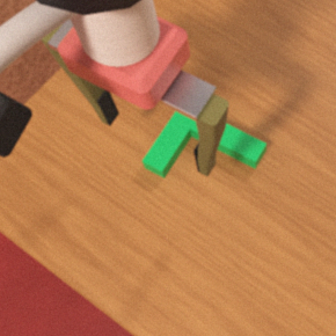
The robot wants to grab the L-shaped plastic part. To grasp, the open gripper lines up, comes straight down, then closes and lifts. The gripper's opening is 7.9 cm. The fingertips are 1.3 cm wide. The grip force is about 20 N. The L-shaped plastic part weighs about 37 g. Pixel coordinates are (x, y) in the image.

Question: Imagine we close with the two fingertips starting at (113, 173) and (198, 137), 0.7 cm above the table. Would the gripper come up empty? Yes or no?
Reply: Yes
